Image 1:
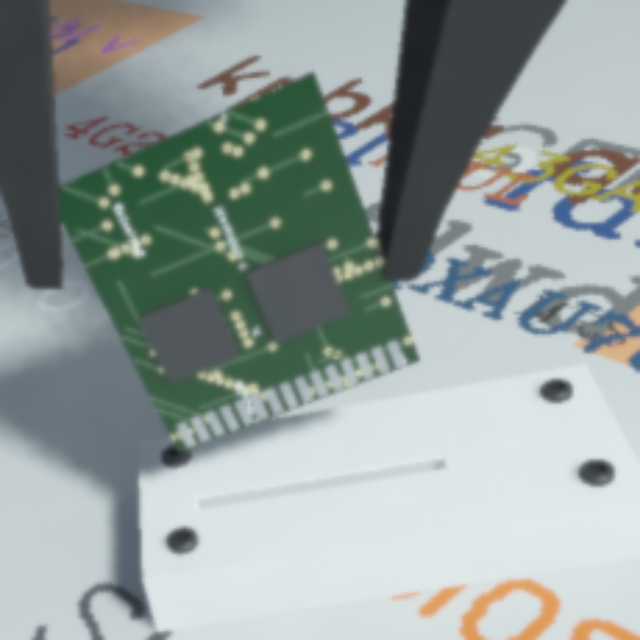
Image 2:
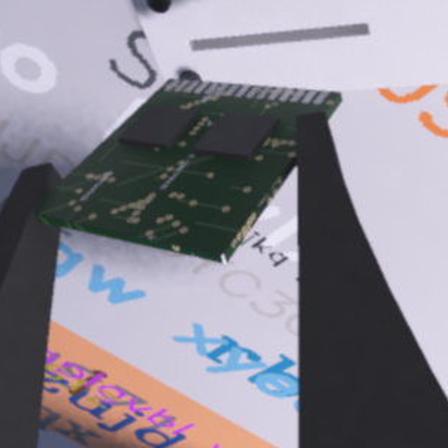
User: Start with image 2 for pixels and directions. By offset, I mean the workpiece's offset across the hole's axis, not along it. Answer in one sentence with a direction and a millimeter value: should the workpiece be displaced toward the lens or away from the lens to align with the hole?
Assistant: It should be displaced 1.0 mm toward the lens.
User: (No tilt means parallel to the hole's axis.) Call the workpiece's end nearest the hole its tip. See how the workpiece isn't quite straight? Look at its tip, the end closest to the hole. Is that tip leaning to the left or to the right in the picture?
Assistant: Right
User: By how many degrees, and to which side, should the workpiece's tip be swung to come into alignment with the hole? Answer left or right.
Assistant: 16 degrees, left
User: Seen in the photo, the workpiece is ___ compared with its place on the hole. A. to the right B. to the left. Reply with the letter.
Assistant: B
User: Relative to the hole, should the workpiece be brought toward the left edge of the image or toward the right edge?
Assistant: It should be brought toward the right edge.
